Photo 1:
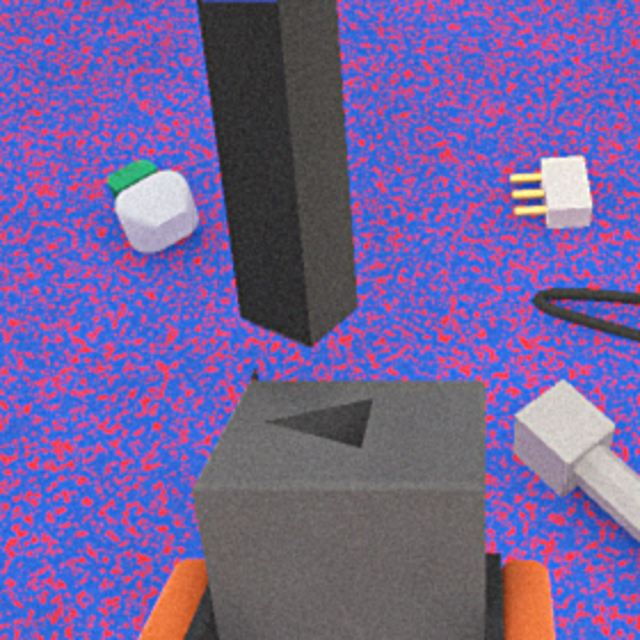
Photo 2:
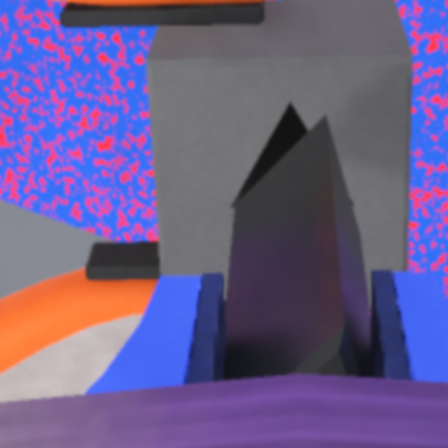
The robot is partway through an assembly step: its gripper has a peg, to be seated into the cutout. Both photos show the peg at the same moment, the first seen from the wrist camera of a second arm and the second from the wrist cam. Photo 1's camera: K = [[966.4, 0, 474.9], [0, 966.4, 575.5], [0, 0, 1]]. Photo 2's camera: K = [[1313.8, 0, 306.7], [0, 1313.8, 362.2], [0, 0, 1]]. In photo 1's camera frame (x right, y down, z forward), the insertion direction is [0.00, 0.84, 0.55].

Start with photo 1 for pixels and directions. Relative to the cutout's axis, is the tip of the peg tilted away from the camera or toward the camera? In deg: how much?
0°

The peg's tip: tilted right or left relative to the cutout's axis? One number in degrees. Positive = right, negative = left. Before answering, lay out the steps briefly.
Tip at [304, 330]
30 mm back along its center line: [272, 18]
If it were straight, that would be at [272, 18]
The difference has a component of 0.0 px left
At about 10.84 px/mm, that's 0.0 / 10.84 = 0.0 mm
Its rear end leans asin(0.0 / 30) = 0° that way
So: 0

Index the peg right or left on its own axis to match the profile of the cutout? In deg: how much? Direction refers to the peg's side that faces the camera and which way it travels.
Right, 15°

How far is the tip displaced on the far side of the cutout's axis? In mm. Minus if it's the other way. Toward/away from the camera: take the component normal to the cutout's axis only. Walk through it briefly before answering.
Photo 1: tip at [304, 330], cutout at [333, 421]
Photo 2: tip at [306, 182], cutout at [291, 172]
Let g be the gap along the axis, d the offset away from photo 1's camera, and s the offset to the right in photo 1
s ≈ -2.2 mm
In photo 1 it looks 10.2 mm out along the axis: 0.91 g + 0.41 d = 10.2
In photo 2 it looks 1.5 mm across the axis (right is positive): 0.98 d + 0.18 s = 1.5
Solving: g = 10.3 mm, d = 1.9 mm
So: 1.9

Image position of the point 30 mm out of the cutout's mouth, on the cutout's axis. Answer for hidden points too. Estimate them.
[307, 139]

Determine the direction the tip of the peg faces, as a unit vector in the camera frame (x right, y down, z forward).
[0.00, 0.84, 0.55]

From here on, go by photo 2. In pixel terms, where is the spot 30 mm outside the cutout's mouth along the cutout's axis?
[292, 284]

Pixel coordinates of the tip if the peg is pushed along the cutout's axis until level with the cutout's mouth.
[305, 149]

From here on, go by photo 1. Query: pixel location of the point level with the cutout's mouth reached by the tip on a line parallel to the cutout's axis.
[313, 416]

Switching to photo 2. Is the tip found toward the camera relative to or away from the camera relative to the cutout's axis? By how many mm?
Toward, 2.5 mm

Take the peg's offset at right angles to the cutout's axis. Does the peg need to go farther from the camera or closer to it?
Farther from the camera, by 2.5 mm.
